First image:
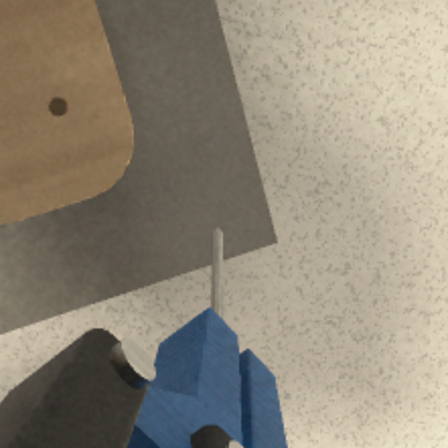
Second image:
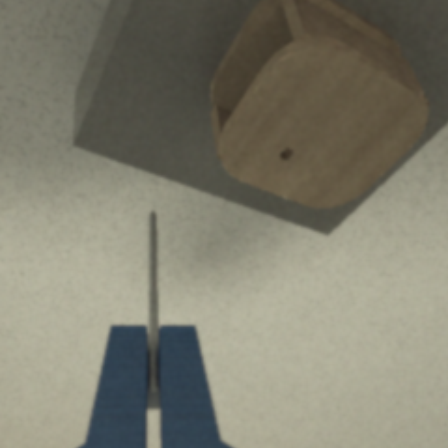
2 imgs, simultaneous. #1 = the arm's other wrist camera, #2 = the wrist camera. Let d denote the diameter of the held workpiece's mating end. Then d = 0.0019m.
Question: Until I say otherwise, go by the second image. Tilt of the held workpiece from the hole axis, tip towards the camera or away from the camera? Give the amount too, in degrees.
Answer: Away, 17°

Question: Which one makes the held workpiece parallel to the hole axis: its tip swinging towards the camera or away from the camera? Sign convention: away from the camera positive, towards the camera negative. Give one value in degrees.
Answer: -17

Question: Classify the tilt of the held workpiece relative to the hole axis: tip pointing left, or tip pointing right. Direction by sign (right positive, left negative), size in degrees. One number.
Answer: -1

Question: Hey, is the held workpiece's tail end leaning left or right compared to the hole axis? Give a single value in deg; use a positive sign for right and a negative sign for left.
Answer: 1
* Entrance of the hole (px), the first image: (57, 107)
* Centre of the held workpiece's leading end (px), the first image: (217, 228)
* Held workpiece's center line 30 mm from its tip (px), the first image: (217, 303)
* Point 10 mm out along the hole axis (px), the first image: (58, 109)
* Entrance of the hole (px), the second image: (286, 154)
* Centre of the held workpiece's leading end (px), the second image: (152, 210)
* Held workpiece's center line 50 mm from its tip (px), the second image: (153, 355)
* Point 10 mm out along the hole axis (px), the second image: (294, 182)
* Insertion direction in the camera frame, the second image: [-0.09, -0.86, 0.51]
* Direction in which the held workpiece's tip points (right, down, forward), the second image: [-0.06, -0.67, 0.74]
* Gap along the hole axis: 11 mm
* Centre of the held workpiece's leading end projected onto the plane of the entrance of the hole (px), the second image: (150, 177)
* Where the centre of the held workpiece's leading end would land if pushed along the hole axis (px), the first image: (206, 218)

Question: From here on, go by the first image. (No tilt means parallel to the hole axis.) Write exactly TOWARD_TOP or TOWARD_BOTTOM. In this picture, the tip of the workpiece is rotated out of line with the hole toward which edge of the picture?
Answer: TOWARD_TOP

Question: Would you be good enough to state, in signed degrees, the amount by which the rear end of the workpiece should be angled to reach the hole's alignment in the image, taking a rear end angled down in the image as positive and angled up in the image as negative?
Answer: -13°
